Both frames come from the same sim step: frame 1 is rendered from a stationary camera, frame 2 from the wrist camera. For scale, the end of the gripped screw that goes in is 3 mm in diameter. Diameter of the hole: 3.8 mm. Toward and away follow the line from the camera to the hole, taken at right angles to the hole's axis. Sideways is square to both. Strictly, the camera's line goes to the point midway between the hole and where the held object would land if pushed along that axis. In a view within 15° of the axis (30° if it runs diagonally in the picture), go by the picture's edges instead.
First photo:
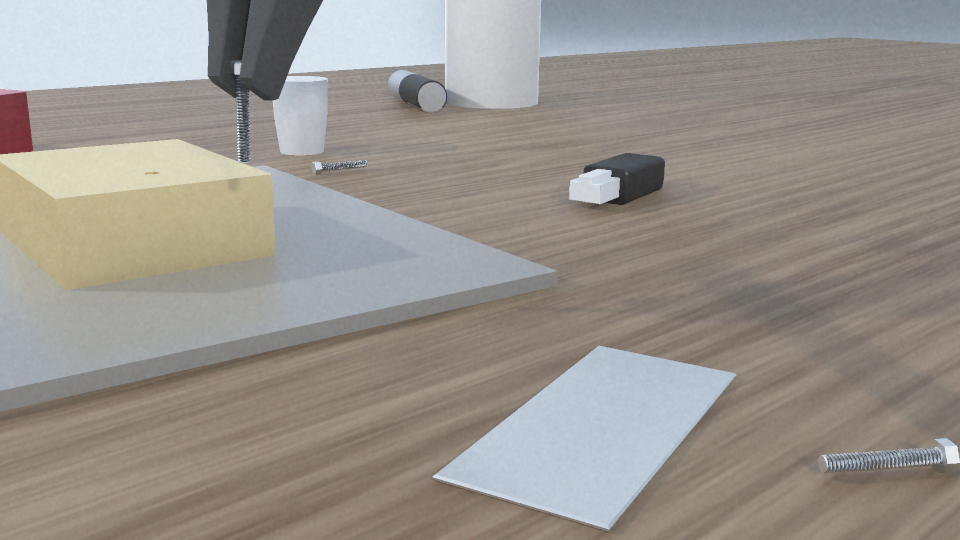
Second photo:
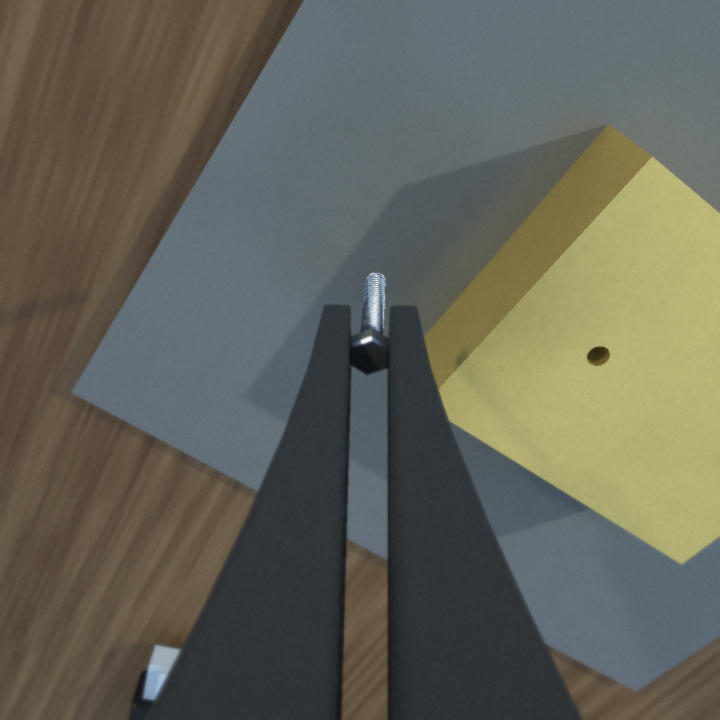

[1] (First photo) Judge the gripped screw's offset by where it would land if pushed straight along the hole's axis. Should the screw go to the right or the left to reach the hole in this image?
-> The left

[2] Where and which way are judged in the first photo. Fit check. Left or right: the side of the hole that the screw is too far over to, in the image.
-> Right

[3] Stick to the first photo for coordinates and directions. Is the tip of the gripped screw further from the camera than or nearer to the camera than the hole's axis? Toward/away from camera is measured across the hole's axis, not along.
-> Nearer
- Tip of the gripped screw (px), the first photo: (244, 162)
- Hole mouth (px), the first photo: (152, 173)
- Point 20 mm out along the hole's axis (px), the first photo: (145, 94)
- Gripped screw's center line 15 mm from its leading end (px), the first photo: (242, 95)
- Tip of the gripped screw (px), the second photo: (376, 281)
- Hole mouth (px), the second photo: (598, 356)
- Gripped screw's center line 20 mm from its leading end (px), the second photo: (370, 347)
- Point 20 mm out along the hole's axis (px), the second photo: (637, 426)
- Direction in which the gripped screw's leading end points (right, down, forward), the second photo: [0.06, -0.50, 0.87]
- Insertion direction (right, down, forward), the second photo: [0.02, -0.51, 0.86]
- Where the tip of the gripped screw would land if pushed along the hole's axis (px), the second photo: (376, 259)
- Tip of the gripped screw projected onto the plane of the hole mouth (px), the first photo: (246, 198)

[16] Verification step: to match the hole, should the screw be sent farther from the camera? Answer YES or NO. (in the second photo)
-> YES

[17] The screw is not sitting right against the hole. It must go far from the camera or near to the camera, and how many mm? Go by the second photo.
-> Far from the camera, by 29 mm.
